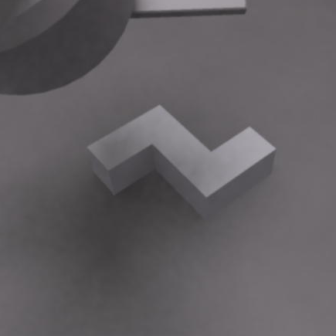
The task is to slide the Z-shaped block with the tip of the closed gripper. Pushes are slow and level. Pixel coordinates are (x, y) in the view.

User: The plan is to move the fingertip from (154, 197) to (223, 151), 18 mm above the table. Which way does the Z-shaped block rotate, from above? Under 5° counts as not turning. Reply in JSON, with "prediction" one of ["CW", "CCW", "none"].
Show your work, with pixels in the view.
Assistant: In the view, it goes mostly right.
The center of mass is at (182, 160). Projected to the push's height, it's at (181, 154).
The push's line passes below the center of mass.
Pushing right, below the center of mass, turns it counterclockwise.
Answer: {"prediction": "CCW"}
